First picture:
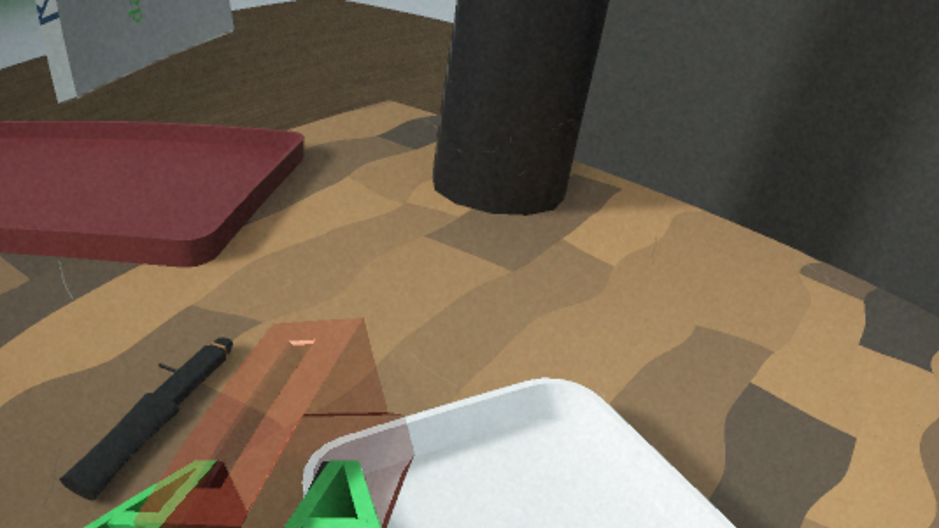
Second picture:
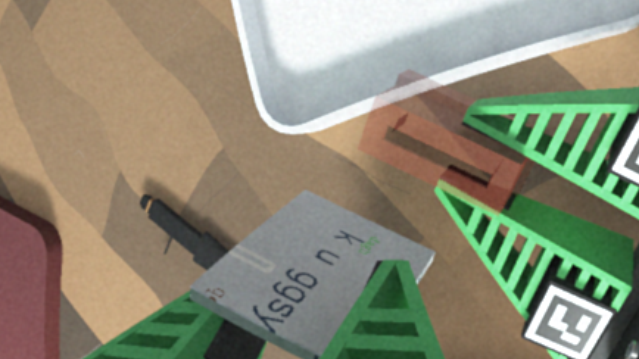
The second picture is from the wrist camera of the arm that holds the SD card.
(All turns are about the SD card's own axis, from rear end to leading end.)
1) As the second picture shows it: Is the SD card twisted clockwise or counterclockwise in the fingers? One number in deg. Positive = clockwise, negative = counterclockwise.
28
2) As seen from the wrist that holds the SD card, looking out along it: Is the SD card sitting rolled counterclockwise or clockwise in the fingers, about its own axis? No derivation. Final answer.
Clockwise
